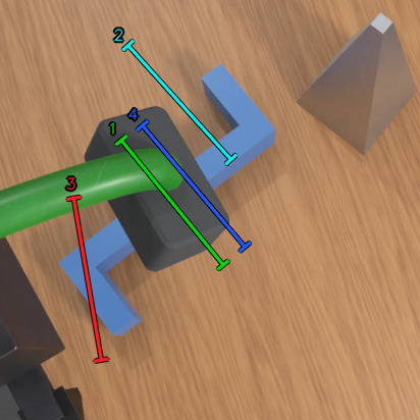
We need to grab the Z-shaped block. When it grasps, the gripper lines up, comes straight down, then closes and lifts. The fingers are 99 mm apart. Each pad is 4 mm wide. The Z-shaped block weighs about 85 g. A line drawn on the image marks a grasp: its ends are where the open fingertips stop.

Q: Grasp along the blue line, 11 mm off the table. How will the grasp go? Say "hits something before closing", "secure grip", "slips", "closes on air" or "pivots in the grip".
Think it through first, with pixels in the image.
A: Open fingertips: (142, 125) and (244, 246)
Way in: clear.
The fingers overlap it by 17 mm from their tips.
Width at the pads: 15 mm
Once gripped, the pads press on it head-on.
Weight: about 85 g
Center of mass: (171, 199), 15 mm horizontally from the middle of where it's gripped
The pads can hold that.
Answer: secure grip
